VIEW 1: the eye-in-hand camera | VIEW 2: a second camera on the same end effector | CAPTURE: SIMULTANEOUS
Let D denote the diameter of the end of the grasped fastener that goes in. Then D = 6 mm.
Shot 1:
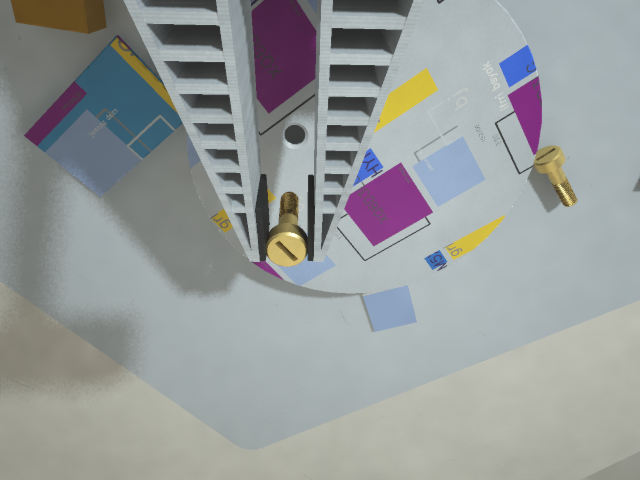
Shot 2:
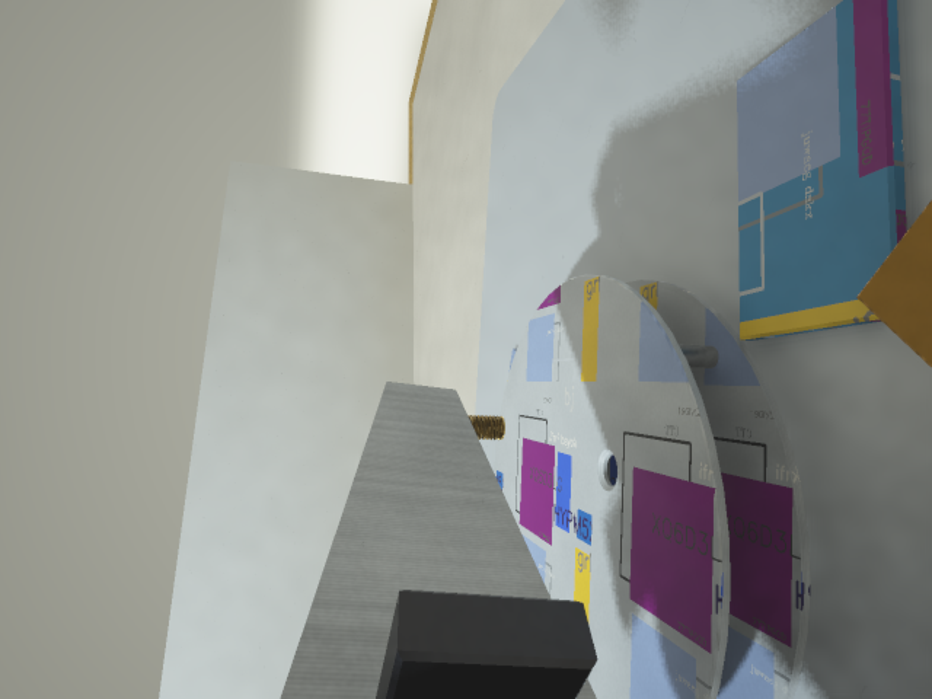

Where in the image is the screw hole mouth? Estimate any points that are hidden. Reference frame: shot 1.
(294, 136)
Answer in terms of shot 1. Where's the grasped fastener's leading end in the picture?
(289, 199)
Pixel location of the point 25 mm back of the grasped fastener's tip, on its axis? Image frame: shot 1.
(287, 243)
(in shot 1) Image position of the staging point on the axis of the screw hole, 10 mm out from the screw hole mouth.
(294, 146)
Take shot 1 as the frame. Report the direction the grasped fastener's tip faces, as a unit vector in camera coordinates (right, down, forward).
[-0.03, -0.56, 0.82]
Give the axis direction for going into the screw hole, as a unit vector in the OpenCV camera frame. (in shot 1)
[-0.03, -0.56, 0.82]
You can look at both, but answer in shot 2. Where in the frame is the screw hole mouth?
(607, 470)
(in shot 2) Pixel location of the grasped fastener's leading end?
(501, 428)
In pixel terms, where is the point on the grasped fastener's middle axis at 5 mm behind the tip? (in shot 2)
(482, 427)
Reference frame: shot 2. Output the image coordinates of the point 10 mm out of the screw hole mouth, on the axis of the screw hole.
(568, 469)
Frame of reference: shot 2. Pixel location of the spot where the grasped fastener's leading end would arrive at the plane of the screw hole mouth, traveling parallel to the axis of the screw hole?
(590, 430)
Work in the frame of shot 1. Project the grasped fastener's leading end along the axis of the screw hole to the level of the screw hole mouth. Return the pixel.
(291, 168)
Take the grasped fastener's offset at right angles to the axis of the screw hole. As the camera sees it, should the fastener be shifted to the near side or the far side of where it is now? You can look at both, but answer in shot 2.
the near side
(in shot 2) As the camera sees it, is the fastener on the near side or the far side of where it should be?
the far side
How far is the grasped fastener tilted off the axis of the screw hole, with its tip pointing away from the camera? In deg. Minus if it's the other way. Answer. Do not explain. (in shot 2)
0.0
